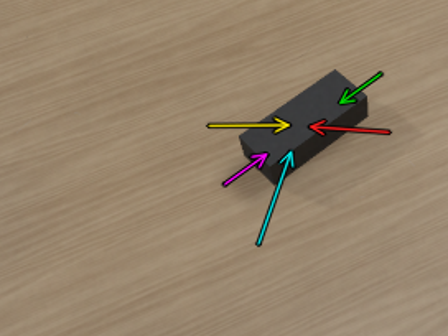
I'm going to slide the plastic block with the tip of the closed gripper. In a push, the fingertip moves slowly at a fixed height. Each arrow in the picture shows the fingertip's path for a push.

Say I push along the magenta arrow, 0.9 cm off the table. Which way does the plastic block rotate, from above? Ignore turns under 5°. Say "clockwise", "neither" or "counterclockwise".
neither
